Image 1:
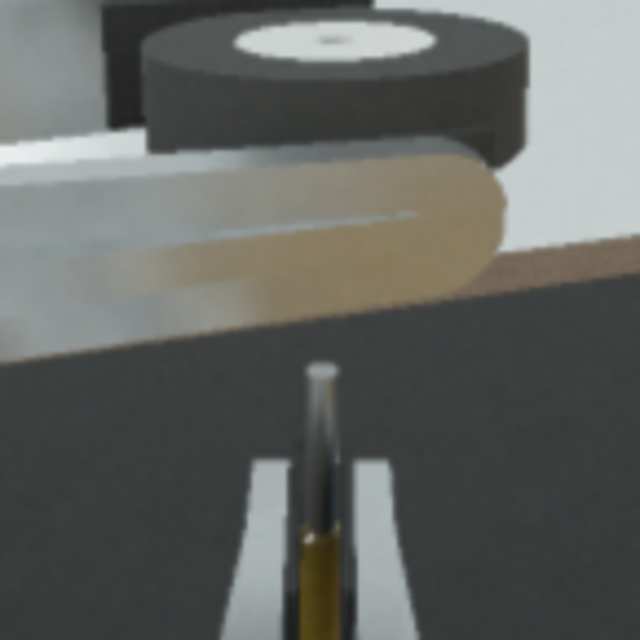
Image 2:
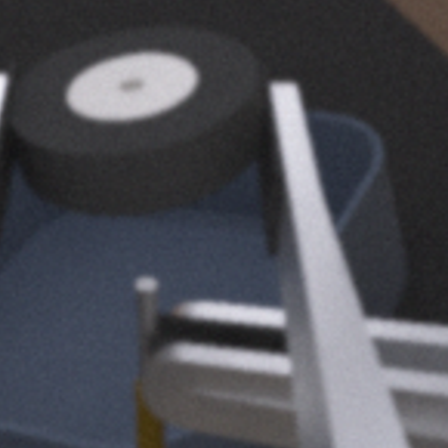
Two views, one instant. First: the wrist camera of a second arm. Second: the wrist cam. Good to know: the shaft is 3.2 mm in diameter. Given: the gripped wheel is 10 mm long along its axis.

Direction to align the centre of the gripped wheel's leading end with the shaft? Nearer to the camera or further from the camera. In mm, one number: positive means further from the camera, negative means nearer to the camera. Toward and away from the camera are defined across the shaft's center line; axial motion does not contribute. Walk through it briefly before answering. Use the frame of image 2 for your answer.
Image 2: leading end at (143, 147), shaft at (146, 284)
Image 1: leading end at (336, 148), shaft at (322, 370)
Let g be the gap along the axis, d the offset away from image 2's camera, and s the offset to the right in image 2
s ≈ 0.1 mm
In image 2 it looks 19.2 mm out along the axis: 0.78 g + 0.62 d = 19.2
In image 1 it looks 1.1 mm across the axis (right is positive): 0.96 d + 0.29 s = 1.1
Solving: g = 23.7 mm, d = 1.1 mm
Answer: -1.1
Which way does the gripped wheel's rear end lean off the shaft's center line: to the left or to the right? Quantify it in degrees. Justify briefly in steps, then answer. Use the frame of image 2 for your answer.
Leading end at (143, 147)
10 mm back along its center line: (132, 86)
If it were straight, that would be at (141, 86)
The difference has a component of 9.7 px to the left
At about 7.16 px/mm, that's 9.7 / 7.16 = 1.4 mm
Its rear end leans asin(1.4 / 10) = 8° that way, so its leading end points to the right
Answer: Left, 8 deg
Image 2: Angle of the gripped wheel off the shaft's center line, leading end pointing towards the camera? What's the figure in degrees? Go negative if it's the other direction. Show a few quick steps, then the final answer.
Leading end at (143, 147)
10 mm back along its center line: (132, 86)
If it were straight, that would be at (141, 86)
The difference has a component of 0.6 px further from the camera
At about 3.53 px/mm, that's 0.6 / 3.53 = 0.2 mm
Its rear end leans asin(0.2 / 10) = 1° that way, so its leading end points nearer to the camera
Answer: 1
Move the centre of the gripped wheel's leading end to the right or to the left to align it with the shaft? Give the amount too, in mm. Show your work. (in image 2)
Leading end at (143, 147), shaft at (146, 284)
Gap along the axis ≈ 23.7 mm
Pushed straight on, it lands at (147, 279)
Its miss has a component of 0.7 px to the right
Scale that way ≈ 6.61 px/mm
Offset = 0.7 / 6.61 = 0.1 mm
Answer: Left, 0.1 mm
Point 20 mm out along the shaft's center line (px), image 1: (324, 185)
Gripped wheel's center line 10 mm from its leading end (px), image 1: (335, 42)
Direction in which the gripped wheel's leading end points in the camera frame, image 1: [0.01, 0.92, 0.38]
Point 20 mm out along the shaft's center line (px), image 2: (143, 172)
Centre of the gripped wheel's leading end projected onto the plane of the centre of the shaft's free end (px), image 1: (333, 369)
